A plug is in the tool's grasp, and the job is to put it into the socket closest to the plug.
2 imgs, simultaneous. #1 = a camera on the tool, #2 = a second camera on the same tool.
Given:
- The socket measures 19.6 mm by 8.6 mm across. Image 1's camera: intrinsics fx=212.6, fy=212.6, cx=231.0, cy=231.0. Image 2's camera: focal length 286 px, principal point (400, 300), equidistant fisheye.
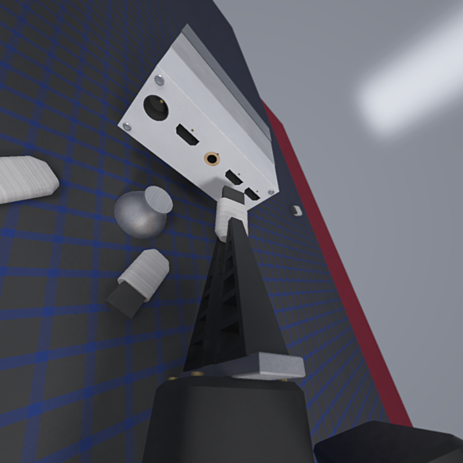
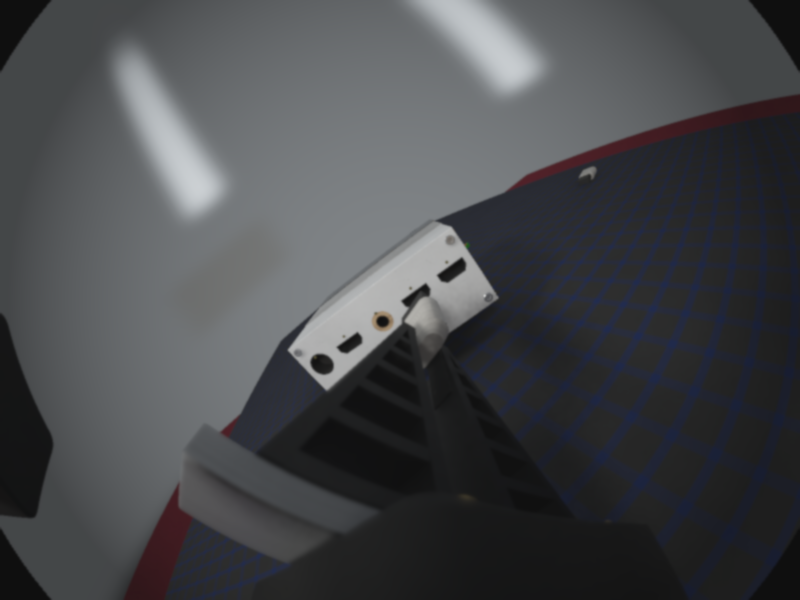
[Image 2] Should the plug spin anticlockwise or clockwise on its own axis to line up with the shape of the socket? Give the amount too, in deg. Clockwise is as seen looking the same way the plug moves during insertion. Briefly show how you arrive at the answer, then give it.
Across its leading end, its midline runs from (410, 304) to (422, 312)
Matched to the socket, that would run from (412, 302) to (421, 313)
So it's rolled about 20° anticlockwise
Answer: clockwise, 20°
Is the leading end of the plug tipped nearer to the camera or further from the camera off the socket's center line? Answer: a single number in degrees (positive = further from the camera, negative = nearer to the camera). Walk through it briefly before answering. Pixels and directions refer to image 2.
Leading end at (416, 308)
50 mm back along its center line: (425, 350)
If it were straight, that would be at (424, 350)
The difference has a component of 0.1 px nearer to the camera
At about 2.25 px/mm, that's 0.1 / 2.25 = 0.0 mm
Its tail end leans asin(0.0 / 50) = 0° that way
Answer: 0
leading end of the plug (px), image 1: (232, 192)
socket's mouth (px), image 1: (233, 178)
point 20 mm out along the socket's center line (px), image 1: (233, 192)
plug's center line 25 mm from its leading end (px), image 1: (232, 213)
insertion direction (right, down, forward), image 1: [0.02, -0.79, 0.62]
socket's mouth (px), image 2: (417, 296)
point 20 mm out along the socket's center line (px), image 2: (419, 307)
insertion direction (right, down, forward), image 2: [0.00, -0.30, 0.95]
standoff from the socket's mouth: 20.7 mm
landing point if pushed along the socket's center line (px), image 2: (414, 297)
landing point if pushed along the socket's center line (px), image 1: (232, 177)
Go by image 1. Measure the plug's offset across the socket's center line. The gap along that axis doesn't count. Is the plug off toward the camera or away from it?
toward
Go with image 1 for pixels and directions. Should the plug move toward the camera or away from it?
away
